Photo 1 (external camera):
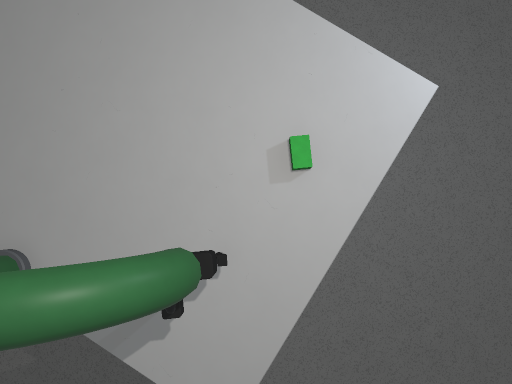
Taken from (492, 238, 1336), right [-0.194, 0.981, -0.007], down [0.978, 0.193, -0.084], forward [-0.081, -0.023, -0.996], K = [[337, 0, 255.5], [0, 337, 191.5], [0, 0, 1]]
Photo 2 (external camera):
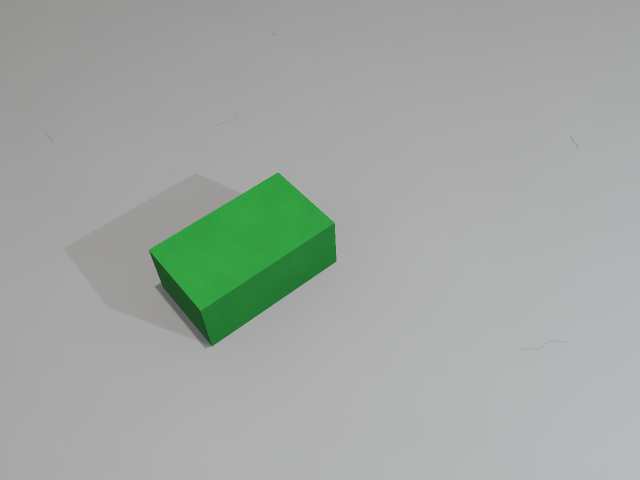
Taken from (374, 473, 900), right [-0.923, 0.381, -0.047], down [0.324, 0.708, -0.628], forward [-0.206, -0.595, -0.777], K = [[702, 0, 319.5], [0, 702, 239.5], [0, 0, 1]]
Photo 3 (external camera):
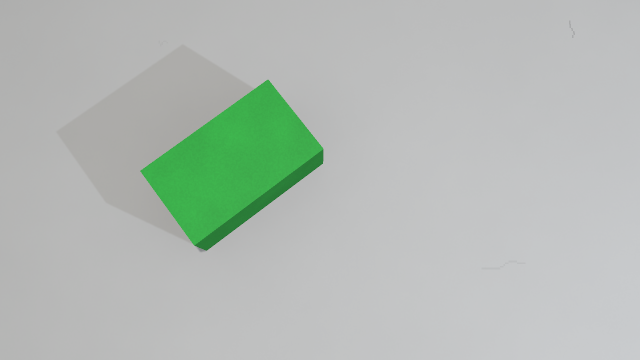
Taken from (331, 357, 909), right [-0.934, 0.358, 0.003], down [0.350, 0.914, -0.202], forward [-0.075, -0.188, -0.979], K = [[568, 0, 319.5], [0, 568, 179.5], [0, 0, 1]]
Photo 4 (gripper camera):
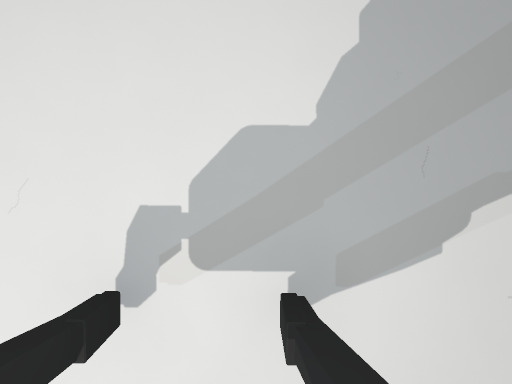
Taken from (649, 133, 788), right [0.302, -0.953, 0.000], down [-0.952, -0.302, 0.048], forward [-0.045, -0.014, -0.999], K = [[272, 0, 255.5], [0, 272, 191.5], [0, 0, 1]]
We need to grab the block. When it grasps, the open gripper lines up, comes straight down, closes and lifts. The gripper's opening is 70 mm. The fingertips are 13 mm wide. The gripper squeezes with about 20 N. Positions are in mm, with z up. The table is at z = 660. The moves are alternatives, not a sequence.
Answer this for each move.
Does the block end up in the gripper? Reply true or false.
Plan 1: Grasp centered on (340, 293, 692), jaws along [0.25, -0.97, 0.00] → false
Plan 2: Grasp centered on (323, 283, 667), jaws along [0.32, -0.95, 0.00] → true
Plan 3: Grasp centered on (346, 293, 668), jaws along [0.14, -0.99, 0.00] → true
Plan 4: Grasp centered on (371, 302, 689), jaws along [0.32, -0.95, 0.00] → false
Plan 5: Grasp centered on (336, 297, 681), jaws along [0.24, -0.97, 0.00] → true
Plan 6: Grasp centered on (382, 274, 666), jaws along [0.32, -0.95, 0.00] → false
